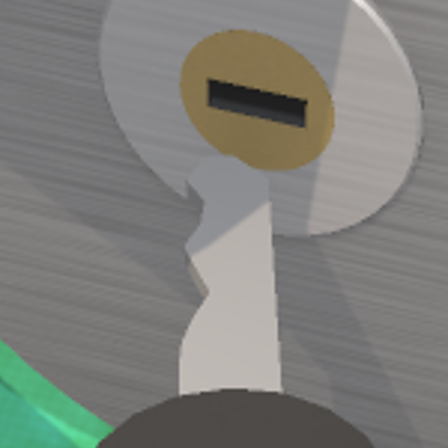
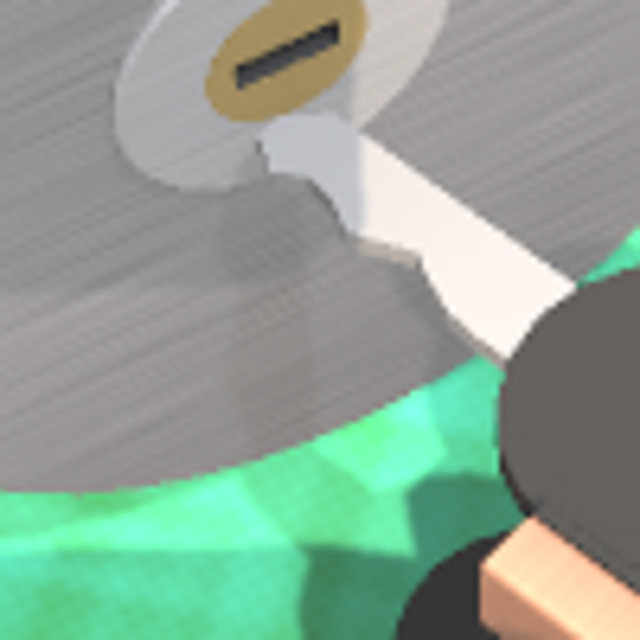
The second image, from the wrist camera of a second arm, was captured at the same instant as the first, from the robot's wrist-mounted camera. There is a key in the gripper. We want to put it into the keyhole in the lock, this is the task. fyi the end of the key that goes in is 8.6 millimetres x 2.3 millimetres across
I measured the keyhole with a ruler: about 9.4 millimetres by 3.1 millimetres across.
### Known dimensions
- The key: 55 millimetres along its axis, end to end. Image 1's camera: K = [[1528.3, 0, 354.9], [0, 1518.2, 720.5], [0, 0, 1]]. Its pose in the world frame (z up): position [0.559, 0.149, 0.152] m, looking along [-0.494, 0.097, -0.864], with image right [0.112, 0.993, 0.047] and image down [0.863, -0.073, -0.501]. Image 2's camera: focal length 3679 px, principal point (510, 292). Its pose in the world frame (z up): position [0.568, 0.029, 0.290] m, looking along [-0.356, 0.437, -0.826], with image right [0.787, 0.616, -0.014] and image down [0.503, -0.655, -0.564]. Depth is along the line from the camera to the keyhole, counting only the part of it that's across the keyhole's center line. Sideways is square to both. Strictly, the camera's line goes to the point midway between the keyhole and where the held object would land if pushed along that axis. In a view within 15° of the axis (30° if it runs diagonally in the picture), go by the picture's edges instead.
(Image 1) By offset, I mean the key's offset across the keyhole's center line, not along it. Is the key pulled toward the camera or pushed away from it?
pushed
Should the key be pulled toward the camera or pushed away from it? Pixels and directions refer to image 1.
pulled
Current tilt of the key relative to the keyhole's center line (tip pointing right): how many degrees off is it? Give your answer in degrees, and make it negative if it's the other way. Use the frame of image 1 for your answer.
-19
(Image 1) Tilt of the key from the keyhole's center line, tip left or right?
left
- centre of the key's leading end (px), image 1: (220, 165)
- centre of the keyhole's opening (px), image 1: (256, 103)
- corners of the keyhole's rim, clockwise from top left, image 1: (206, 77), (307, 99), (306, 128), (208, 106)
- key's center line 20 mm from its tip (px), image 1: (227, 328)
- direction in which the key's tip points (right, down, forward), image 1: [-0.07, -0.88, 0.46]
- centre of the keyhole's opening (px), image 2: (287, 54)
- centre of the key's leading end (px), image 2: (270, 134)
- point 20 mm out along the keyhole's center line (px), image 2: (411, 232)
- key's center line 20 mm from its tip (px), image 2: (459, 270)
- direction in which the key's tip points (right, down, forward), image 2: [-0.76, -0.55, 0.34]
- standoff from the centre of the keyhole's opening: 2 mm
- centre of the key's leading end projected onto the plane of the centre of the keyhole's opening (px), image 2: (259, 118)
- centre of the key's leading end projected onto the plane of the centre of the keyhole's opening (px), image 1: (226, 152)
